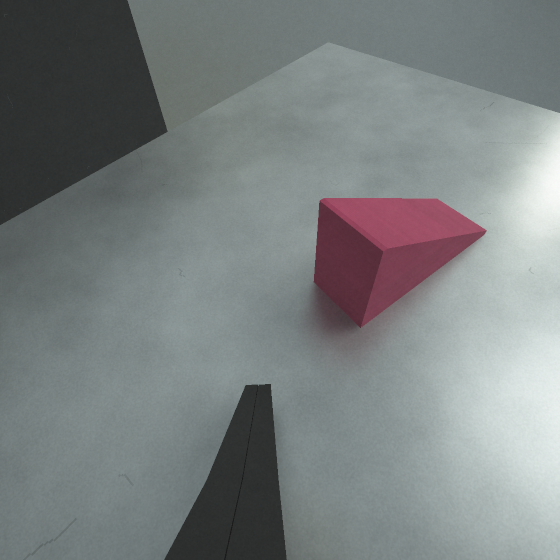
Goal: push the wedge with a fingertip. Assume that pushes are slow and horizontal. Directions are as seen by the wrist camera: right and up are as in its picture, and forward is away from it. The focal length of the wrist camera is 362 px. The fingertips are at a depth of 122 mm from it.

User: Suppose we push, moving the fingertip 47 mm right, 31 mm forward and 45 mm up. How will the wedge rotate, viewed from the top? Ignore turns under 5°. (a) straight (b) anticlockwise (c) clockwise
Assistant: a

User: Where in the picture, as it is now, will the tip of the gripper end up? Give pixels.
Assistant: (374, 273)

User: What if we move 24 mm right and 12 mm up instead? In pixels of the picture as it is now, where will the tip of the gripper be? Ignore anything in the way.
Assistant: (331, 370)

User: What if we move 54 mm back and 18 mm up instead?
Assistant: (243, 407)
